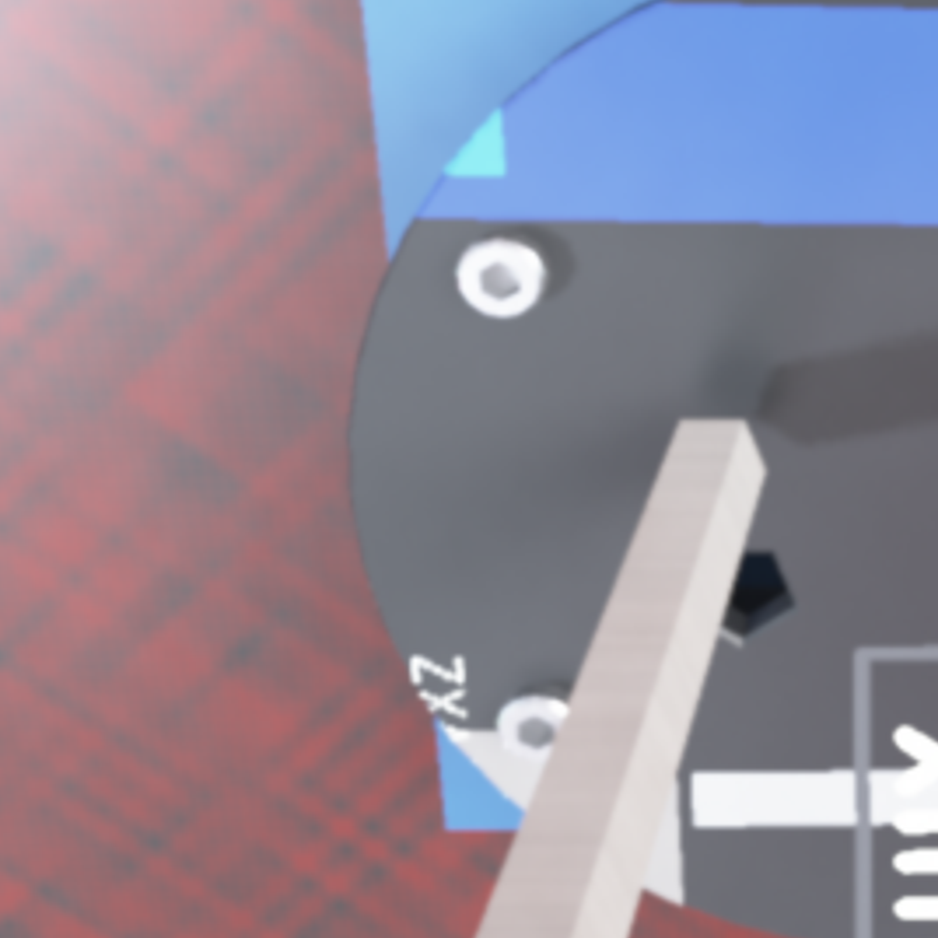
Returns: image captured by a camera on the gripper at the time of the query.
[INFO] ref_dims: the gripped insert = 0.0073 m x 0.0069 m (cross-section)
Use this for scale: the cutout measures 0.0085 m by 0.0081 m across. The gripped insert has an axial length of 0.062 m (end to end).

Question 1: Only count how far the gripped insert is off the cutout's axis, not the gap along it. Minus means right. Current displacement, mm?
5 mm

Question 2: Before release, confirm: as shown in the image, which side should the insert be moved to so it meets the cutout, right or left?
Right

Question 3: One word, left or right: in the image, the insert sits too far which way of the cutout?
left

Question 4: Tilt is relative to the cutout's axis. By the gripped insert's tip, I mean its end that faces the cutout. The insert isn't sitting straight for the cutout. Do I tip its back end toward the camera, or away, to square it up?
Toward

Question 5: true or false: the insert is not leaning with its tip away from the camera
true

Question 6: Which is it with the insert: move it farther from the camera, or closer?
Move it farther from the camera, 15 mm.

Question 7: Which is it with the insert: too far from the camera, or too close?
Too close to the camera, 15 mm.

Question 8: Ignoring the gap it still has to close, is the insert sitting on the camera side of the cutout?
Yes
